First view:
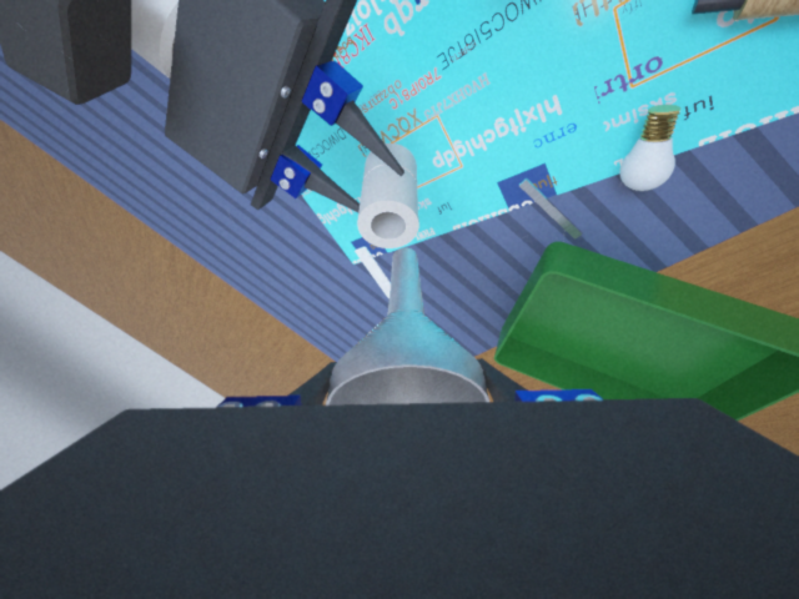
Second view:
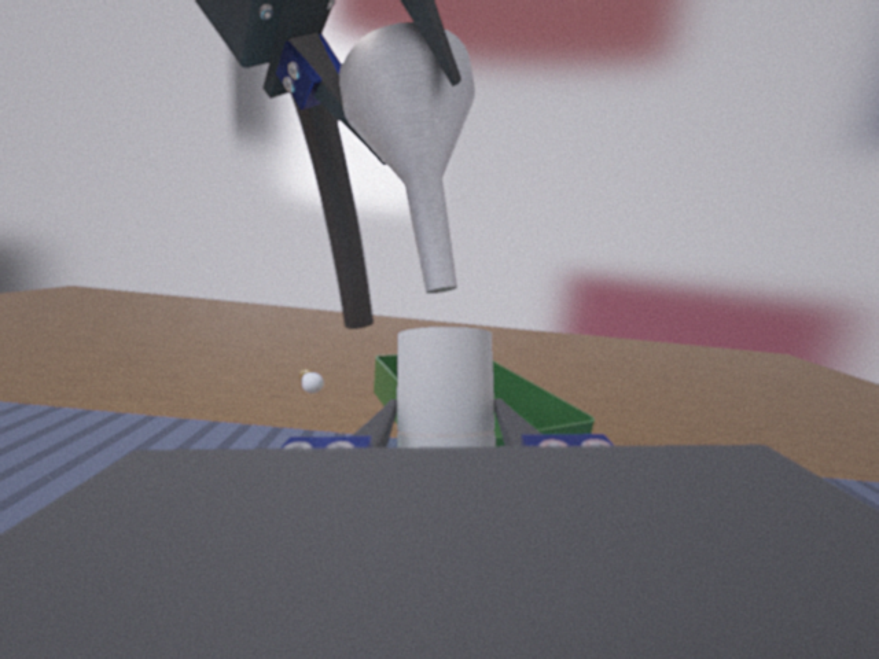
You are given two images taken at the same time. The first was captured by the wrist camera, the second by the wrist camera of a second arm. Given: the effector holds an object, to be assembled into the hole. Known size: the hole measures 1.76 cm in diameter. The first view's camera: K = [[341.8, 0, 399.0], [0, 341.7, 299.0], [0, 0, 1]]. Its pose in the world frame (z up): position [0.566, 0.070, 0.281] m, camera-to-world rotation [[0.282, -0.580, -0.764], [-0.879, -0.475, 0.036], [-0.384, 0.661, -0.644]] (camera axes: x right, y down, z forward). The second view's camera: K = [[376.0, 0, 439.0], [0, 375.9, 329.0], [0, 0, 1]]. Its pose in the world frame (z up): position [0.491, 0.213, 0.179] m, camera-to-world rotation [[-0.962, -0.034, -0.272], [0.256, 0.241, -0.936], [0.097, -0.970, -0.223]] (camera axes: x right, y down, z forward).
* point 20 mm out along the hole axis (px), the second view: [444, 275]
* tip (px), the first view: [404, 257]
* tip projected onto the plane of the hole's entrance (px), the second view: [442, 338]

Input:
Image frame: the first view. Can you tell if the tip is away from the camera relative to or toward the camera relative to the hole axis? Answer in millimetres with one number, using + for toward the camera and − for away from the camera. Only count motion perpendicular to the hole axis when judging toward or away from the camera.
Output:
-4.2

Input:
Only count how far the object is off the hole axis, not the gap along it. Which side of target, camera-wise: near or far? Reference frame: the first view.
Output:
Far.
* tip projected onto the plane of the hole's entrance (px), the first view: [405, 232]
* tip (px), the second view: [441, 290]

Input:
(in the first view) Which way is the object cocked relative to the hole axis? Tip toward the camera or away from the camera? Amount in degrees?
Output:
away, 10°

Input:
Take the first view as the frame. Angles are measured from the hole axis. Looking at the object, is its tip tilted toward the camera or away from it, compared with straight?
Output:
away
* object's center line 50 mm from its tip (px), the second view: [419, 158]
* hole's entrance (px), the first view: [388, 226]
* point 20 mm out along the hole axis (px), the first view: [386, 254]
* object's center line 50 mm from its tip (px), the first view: [406, 337]
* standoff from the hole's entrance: 17.6 mm
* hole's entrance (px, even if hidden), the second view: [444, 334]

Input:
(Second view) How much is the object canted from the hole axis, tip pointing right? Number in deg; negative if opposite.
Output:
9

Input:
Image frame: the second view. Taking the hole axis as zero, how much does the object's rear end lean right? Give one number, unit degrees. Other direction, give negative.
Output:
-9
